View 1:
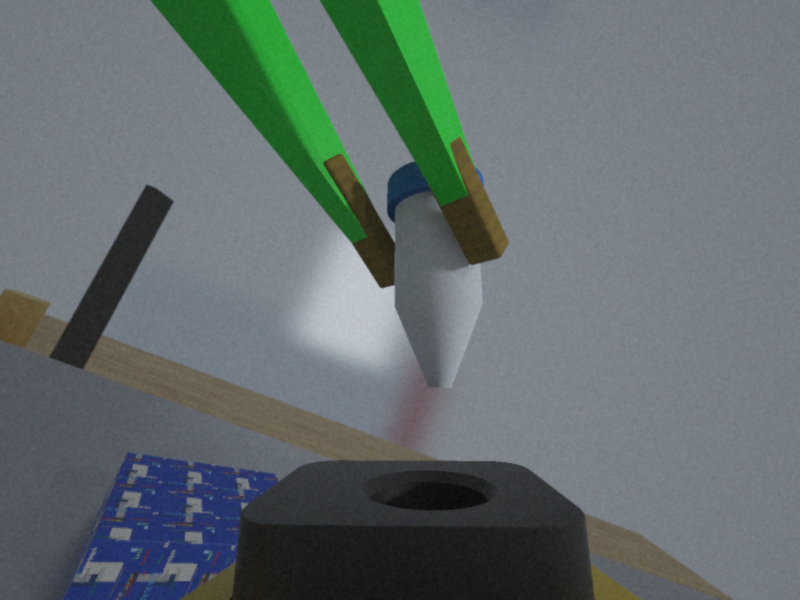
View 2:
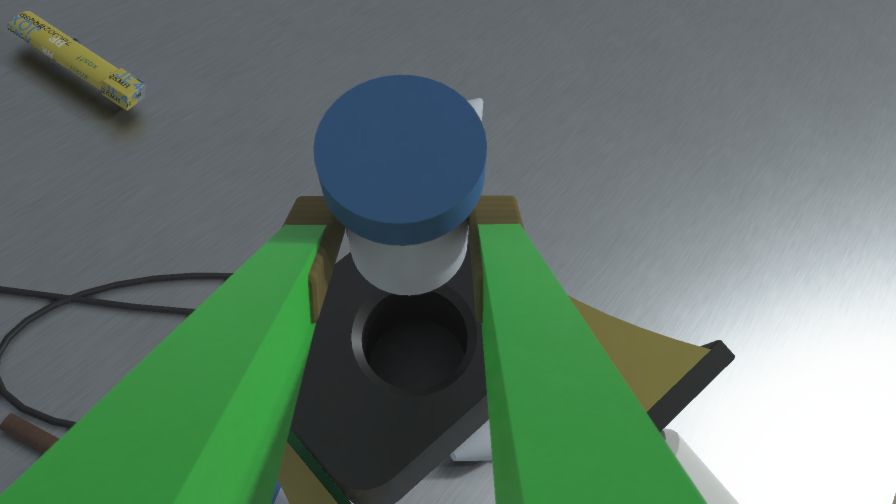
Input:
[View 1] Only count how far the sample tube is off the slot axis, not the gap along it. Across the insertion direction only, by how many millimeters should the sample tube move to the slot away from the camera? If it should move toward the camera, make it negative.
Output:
-3 mm
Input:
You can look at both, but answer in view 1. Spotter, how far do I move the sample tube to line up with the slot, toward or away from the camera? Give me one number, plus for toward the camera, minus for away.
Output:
+3 mm
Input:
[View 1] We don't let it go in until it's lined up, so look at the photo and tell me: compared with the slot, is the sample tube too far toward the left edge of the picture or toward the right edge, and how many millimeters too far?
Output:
Toward the right edge, 3 mm
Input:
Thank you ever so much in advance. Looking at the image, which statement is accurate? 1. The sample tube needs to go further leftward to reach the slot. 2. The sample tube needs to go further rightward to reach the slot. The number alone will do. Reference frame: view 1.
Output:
1
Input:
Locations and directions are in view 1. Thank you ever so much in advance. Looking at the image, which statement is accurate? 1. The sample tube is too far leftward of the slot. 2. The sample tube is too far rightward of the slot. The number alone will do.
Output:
2
